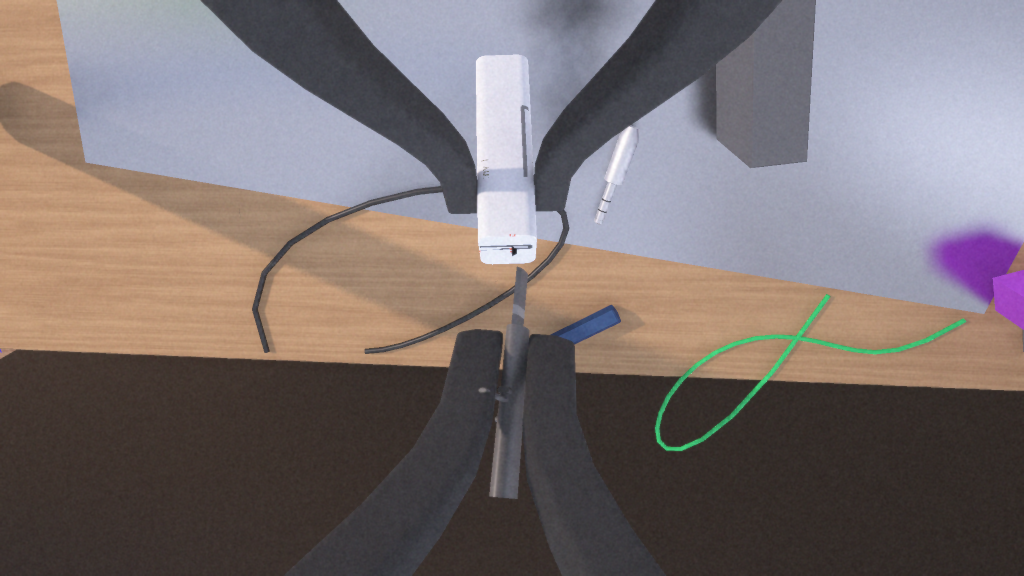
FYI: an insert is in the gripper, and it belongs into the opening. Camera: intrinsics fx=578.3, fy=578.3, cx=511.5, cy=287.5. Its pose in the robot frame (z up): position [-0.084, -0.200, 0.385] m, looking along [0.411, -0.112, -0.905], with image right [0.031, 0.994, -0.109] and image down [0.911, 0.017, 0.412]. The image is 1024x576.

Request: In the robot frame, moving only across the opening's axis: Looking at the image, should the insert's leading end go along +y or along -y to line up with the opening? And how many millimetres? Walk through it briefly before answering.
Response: Move right ≈ -1.6 mm, along [-0.01, 0.99, -0.11]
Move to the far side ≈ 25.6 mm, along [0.69, -0.08, -0.72]
y: -1.6 × 0.99 + 25.6 × -0.08 = -3.6 mm
Answer: 3.6 mm -y

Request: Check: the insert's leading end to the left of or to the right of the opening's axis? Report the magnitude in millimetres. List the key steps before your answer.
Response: Leading end at [523, 270], opening at [514, 251]
Gap along the axis ≈ 14.8 mm
Pushed straight in, it lands at [520, 196]
Its miss has a component of 8.0 px right
Scale that way ≈ 4.87 px/mm
Offset = 8.0 / 4.87 = 1.6 mm
Answer: 1.6 mm right

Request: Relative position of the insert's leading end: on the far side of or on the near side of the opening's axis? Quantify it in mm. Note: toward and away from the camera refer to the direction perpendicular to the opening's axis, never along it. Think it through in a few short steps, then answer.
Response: Leading end at [523, 270], opening at [514, 251]
Gap along the axis ≈ 14.8 mm
Pushed straight in, it lands at [520, 196]
Its miss has a component of 54.2 px to the near side
Scale that way ≈ 2.12 px/mm
Offset = 54.2 / 2.12 = 25.6 mm
Answer: 25.6 mm to the near side

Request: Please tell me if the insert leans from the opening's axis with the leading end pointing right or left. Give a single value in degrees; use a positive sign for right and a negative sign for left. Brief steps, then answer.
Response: Leading end at [523, 270]
30 mm back along its center line: [507, 446]
If it were straight, that would be at [530, 447]
The difference has a component of 22.4 px left
At about 6.3 px/mm, that's 22.4 / 6.3 = 3.6 mm
Its tail end leans asin(3.6 / 30) = 7° that way, so its leading end points right
Answer: 7

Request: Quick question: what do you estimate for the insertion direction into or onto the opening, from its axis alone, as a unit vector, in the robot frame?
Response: [-0.72, -0.08, -0.69]

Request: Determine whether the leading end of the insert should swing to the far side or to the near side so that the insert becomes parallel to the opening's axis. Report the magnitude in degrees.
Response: 0°

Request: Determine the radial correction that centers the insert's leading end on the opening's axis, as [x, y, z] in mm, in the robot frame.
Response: [17.8, -3.6, -18.1]

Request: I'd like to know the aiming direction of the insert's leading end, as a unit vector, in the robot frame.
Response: [-0.71, 0.03, -0.70]

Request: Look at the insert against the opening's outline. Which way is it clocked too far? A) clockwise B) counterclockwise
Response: B

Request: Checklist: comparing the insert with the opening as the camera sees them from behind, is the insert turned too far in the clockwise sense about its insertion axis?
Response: No

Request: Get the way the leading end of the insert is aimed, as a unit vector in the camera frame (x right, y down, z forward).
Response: [0.09, -0.94, 0.34]

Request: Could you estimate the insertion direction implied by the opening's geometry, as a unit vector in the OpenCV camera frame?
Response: [-0.03, -0.94, 0.34]
